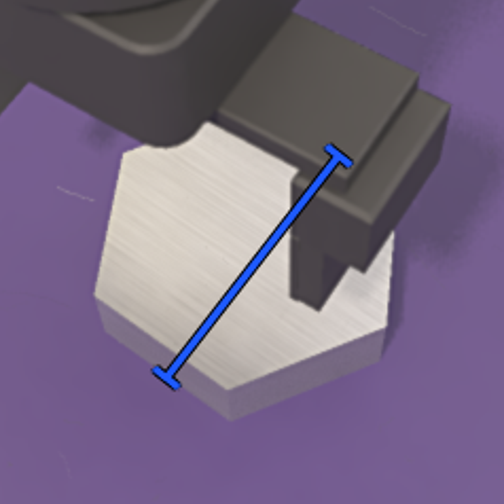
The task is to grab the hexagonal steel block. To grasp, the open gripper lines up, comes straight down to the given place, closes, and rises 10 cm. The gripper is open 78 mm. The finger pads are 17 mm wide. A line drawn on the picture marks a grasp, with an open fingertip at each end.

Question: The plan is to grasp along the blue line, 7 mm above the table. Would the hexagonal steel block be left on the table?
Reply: No
